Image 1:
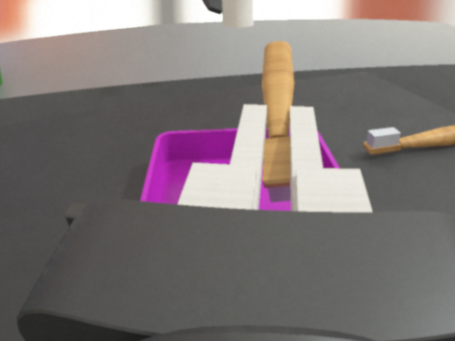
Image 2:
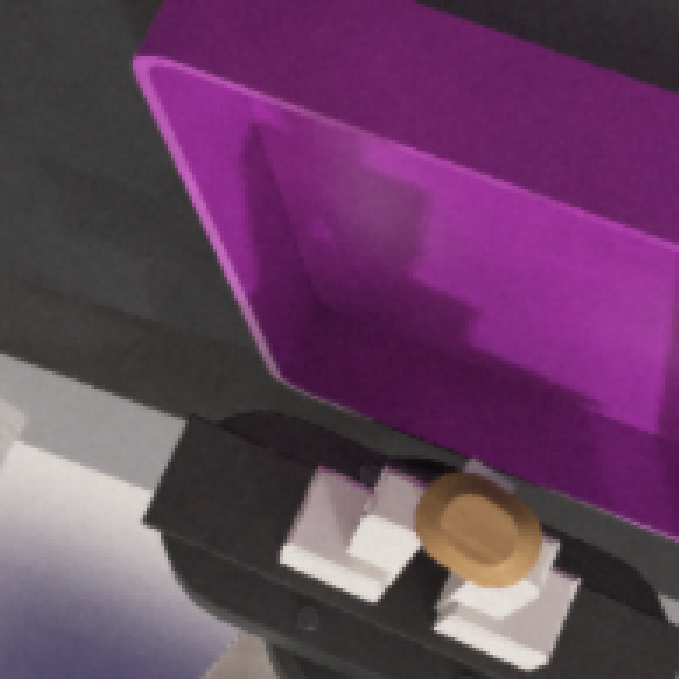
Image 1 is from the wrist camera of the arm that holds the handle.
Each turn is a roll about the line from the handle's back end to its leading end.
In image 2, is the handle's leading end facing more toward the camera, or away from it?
Toward
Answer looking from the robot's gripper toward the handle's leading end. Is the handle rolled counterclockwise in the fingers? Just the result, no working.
Yes
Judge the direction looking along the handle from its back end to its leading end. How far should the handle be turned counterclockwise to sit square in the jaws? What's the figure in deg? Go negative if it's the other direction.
-9
